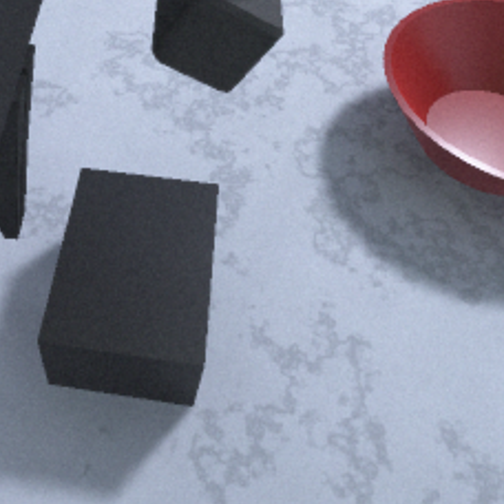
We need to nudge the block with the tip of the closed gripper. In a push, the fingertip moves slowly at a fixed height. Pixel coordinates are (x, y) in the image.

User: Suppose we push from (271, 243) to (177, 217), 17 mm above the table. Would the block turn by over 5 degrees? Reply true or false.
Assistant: true
